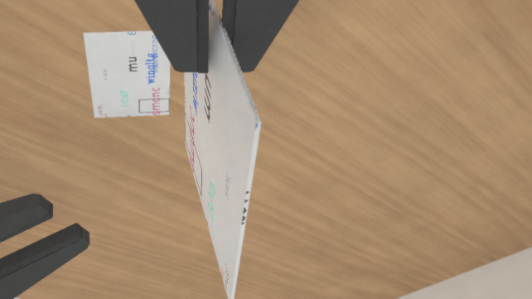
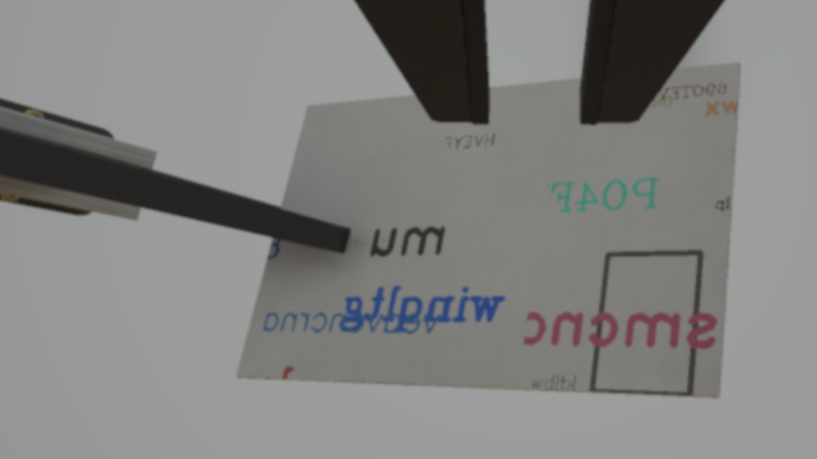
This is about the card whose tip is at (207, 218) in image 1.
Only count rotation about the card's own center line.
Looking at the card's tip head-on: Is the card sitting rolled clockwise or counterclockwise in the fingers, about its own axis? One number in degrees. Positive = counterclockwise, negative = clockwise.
-14
